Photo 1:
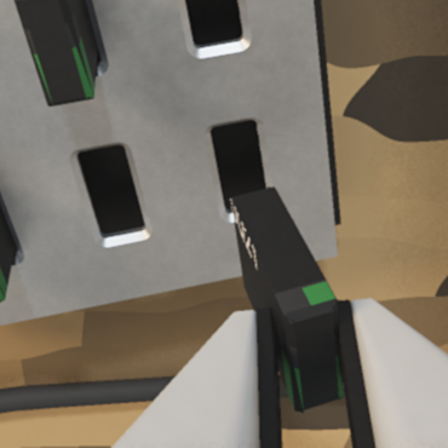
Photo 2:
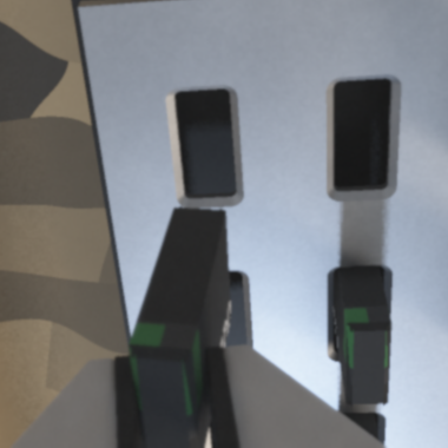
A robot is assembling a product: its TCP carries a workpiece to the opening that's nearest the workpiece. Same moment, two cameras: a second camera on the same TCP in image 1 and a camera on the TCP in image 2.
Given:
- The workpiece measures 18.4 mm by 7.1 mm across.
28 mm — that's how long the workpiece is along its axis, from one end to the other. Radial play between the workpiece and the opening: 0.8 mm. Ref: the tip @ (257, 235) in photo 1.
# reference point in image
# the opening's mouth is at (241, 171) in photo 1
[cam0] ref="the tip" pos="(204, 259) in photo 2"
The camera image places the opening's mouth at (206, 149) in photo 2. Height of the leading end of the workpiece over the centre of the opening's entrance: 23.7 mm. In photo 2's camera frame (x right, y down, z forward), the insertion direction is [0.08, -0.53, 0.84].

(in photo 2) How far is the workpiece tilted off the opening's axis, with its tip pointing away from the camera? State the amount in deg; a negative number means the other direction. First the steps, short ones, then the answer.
If it were straight, the workpiece would be seen about 38° from end-on
It's seen about 39° from end-on
Its back end leans 39 - 38 = 1° farther from the camera, so its tip points closer to the camera
Final answer: -1

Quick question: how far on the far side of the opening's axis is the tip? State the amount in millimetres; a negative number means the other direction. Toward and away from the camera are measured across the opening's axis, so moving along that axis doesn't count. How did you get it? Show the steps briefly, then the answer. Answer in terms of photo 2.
Photo 2: tip at (204, 259), opening at (206, 149)
Photo 1: tip at (257, 235), opening at (241, 171)
Let g be the gap along the axis, d the offset away from photo 2's camera, and s the offset to the right in photo 2
s ≈ 0.4 mm
In photo 2 it looks 15.1 mm out along the axis: 0.51 g + 0.86 d = 15.1
In photo 1 it looks 10.4 mm out along the axis: 0.56 g - 0.82 d - 0.13 s = 10.4
Solving: g = 23.8 mm, d = 3.5 mm
Final answer: 3.5

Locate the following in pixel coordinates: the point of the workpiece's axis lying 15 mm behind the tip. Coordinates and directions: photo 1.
(286, 297)

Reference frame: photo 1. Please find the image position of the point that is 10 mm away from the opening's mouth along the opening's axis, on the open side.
(248, 202)

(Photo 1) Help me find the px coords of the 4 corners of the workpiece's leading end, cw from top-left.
(232, 195), (270, 185), (280, 271), (245, 281)

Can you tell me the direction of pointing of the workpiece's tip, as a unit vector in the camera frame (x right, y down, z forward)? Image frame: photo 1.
[-0.30, -0.49, 0.82]

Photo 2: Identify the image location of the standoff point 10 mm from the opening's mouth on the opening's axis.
(204, 184)

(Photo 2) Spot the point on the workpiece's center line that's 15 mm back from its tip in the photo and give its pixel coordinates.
(185, 334)

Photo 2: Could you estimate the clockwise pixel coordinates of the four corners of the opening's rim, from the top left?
(172, 94), (229, 91), (237, 200), (184, 203)

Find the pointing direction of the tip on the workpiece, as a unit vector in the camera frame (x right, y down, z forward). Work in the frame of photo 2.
[0.21, -0.53, 0.82]

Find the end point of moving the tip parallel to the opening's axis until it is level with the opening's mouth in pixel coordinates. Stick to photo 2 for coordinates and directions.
(207, 167)

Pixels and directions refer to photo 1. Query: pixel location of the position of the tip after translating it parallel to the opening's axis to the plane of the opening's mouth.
(238, 156)
